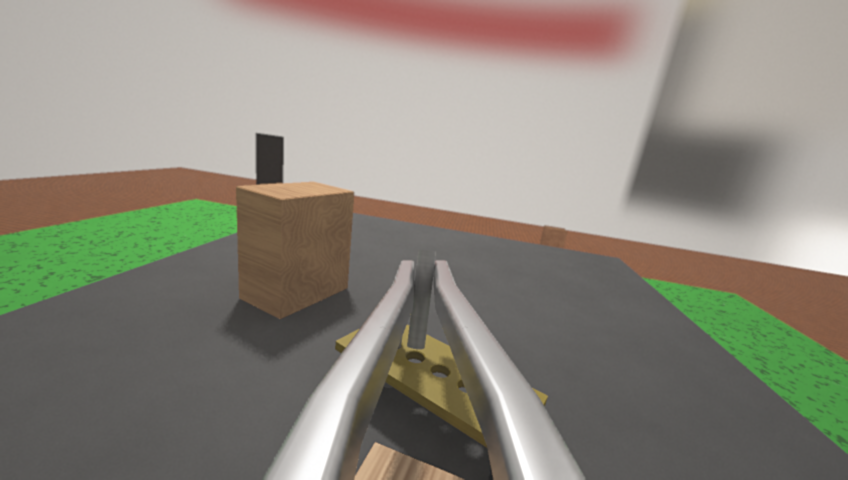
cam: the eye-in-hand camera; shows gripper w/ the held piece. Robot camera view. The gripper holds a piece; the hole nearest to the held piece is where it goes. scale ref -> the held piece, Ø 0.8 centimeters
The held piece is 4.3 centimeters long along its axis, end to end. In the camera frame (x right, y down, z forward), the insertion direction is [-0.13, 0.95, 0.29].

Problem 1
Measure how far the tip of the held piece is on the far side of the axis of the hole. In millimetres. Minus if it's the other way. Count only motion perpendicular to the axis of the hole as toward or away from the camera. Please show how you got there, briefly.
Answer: Tip at x=415, y=346, hole at x=415, y=356
Gap along the axis ≈ 4.6 mm
Pushed straight in, it lands at x=414, y=355
Its miss has a component of 0.6 px farther from the camera
Scale that way ≈ 1.37 px/mm
Offset = 0.6 / 1.37 = 0.4 mm
Final answer: 0.4
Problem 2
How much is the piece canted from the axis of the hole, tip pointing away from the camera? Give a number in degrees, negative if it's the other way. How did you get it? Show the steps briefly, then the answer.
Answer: If it were straight, the piece would be seen about 56° from end-on
It's seen about 76° from end-on
Its top leans 76 - 56 = 20° farther from the camera, so its tip points closer to the camera
Final answer: -20
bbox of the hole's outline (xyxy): [406, 350, 424, 362]
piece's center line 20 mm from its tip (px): x=421, y=301
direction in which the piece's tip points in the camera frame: [-0.12, 0.99, -0.06]
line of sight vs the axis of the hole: 55 degrees
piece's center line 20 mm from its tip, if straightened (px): x=421, y=306
